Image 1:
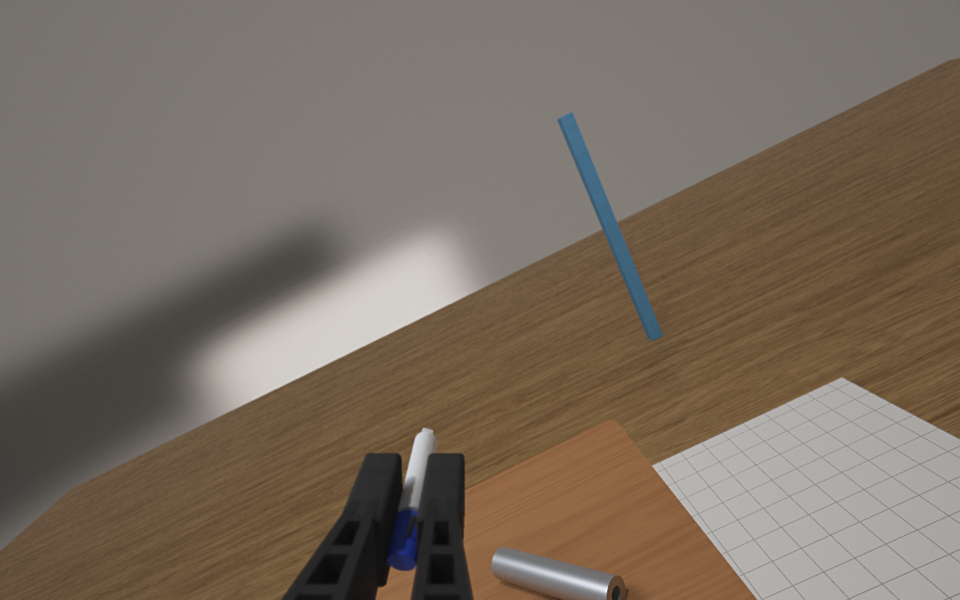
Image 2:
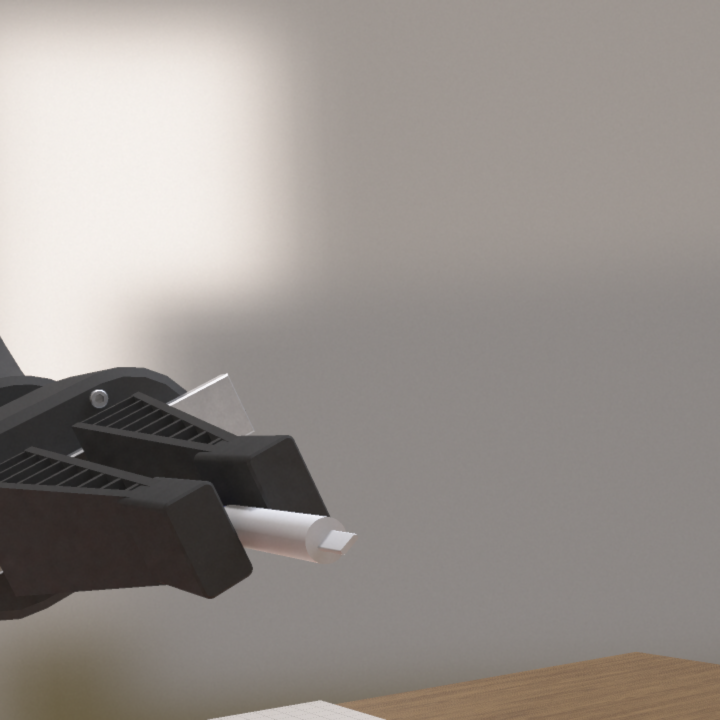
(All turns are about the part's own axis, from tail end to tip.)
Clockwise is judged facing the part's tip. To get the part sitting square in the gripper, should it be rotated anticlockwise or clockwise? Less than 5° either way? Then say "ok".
Clockwise
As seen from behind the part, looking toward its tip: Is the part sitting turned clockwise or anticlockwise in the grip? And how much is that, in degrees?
17.6° clockwise
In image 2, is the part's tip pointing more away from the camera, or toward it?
Toward
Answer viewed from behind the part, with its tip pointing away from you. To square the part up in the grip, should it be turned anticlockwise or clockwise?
Anticlockwise
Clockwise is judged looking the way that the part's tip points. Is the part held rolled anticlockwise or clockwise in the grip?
Clockwise
